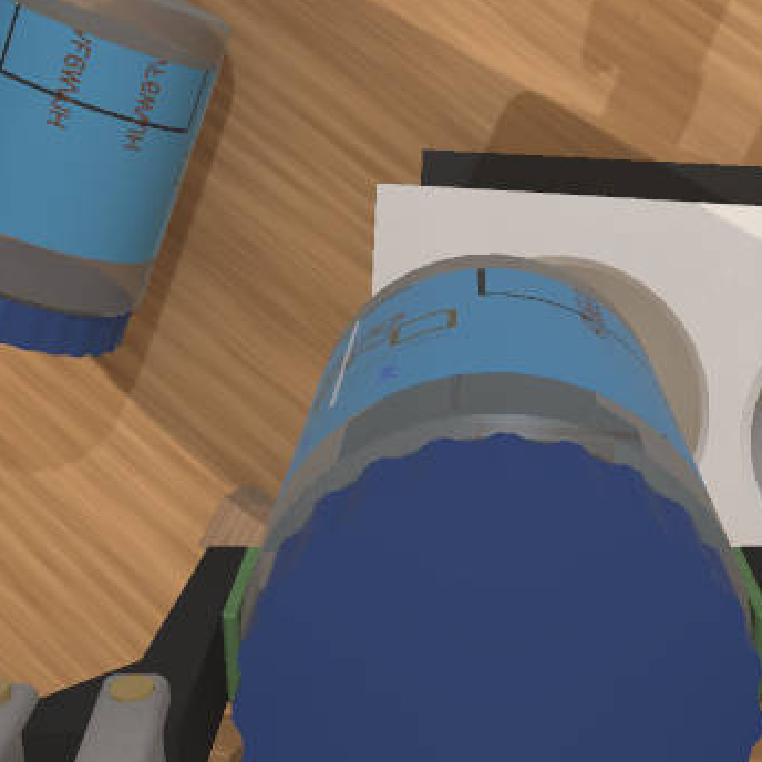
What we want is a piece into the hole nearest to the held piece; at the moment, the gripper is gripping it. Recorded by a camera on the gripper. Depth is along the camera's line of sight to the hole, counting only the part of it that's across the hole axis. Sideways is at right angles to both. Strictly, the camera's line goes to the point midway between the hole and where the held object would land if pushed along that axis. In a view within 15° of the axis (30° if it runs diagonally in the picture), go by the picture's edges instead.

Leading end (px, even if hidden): (487, 416)
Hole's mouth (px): (556, 407)
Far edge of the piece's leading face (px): (359, 497)
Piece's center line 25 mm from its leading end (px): (489, 469)
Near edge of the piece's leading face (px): (622, 332)
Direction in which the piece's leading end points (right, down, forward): [0.00, -0.32, 0.95]
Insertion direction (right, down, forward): [0.32, -0.12, 0.94]
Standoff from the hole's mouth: 51.4 mm
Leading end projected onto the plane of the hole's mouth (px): (558, 381)
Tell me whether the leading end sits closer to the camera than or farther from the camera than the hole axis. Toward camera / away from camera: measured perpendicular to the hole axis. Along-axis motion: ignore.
Closer
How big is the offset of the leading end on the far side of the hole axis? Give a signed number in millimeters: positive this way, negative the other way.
-3.4
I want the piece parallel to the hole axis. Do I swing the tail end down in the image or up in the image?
Up
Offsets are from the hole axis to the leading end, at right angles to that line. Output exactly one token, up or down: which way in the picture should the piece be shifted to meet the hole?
down
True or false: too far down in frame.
False
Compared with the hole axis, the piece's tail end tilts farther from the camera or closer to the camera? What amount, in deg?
11° closer
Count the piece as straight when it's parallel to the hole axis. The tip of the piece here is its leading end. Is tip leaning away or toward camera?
away
